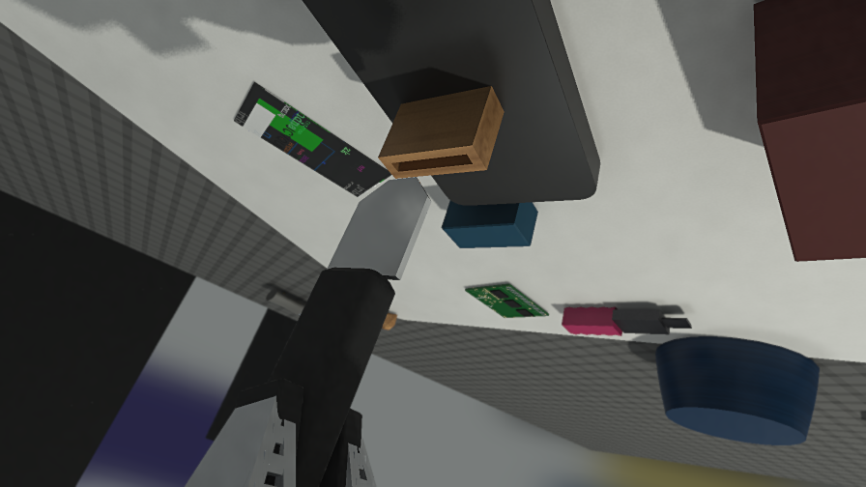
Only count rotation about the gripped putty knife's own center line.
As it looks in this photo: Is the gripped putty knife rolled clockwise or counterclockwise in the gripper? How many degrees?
0 degrees

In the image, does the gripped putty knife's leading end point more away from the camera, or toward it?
Away
